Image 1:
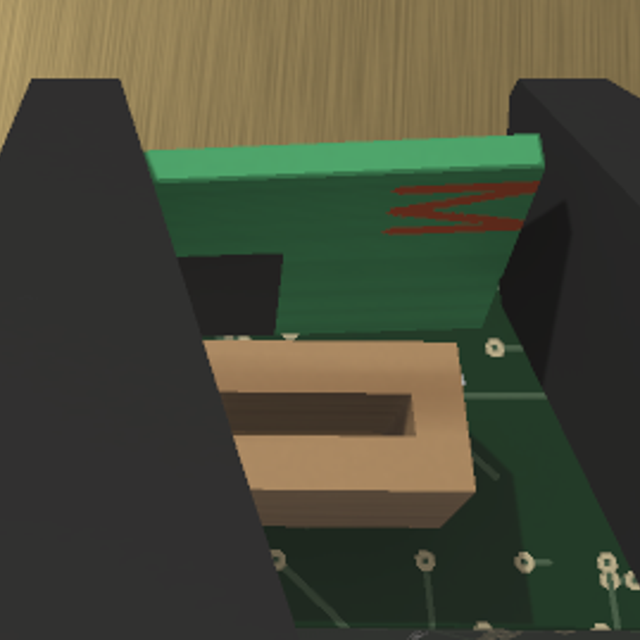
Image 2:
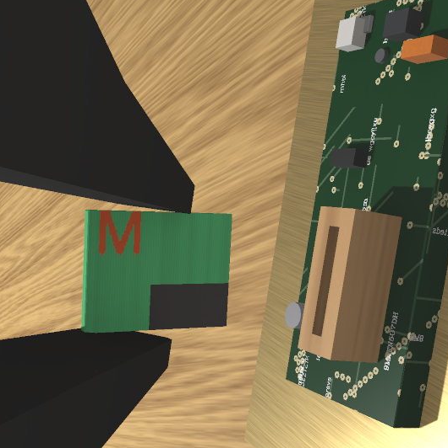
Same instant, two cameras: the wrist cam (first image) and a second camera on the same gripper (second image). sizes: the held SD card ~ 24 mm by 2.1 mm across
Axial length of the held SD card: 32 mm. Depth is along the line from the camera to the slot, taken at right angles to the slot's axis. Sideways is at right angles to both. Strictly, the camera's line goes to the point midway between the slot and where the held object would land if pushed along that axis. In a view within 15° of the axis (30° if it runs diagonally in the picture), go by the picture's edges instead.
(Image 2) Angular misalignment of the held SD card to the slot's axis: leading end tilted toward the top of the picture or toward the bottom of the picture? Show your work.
Leading end at x=227, y=270
30 mm back along its center line: x=94, y=271
If it were straight, that would be at x=95, y=254
The difference has a component of 17.5 px toward the bottom of the picture
At about 5.12 px/mm, that's 17.5 / 5.12 = 3.4 mm
Its tail end leans asin(3.4 / 30) = 7° that way, so its leading end points toward the top of the picture
Answer: Up
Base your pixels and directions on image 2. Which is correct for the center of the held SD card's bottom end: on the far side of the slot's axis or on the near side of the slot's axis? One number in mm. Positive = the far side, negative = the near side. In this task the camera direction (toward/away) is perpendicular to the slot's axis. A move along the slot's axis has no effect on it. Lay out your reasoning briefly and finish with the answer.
Image 2: leading end at x=227, y=270, slot at x=325, y=281
Image 1: leading end at x=310, y=320, slot at x=261, y=413
Let g be the gap along the axis, d the offset away from image 2's camera, and s the offset downward in image 2
s ≈ 0.2 mm
In image 2 it looks 20.6 mm out along the axis: 0.78 g + 0.63 d = 20.6
In image 1 it looks -0.1 mm across the axis (right is positive): -0.58 d - 0.82 s = -0.1
Solving: g = 26.5 mm, d = -0.1 mm
Answer: -0.1
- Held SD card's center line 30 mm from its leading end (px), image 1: x=333, y=170
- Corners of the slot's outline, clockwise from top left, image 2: x=329, y=225, x=339, y=226, x=321, y=336, x=311, y=333
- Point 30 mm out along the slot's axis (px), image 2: x=212, y=267
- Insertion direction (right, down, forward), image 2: [0.89, 0.11, 0.45]
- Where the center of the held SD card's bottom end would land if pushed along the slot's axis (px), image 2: x=325, y=282
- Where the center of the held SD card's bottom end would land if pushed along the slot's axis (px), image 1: x=259, y=416
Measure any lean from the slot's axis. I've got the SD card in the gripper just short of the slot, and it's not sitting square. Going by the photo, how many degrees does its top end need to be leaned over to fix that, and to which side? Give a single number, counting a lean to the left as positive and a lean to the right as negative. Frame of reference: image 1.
-5°
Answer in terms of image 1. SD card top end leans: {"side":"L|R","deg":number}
{"side":"L","deg":5}
